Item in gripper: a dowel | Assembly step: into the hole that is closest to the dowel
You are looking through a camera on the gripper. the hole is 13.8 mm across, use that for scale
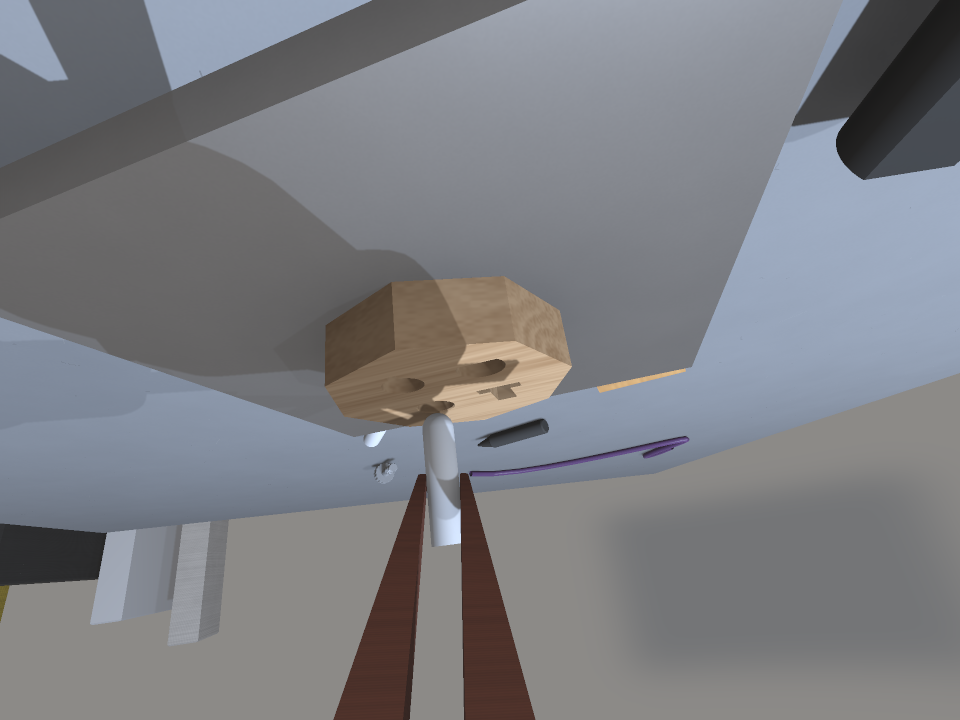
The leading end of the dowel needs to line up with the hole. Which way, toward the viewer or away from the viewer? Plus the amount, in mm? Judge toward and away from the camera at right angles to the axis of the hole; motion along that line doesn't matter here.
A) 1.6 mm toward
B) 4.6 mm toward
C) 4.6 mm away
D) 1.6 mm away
B
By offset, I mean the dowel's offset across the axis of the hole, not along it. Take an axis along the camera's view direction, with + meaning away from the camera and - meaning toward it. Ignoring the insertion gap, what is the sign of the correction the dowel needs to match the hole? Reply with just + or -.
-
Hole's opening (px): [435, 407]
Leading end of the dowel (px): [436, 413]
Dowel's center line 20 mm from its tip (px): [441, 465]
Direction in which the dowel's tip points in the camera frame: [-0.12, -0.93, 0.36]
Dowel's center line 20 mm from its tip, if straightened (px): [441, 465]
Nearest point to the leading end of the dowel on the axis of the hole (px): [436, 410]
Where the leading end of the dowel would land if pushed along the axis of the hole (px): [436, 410]
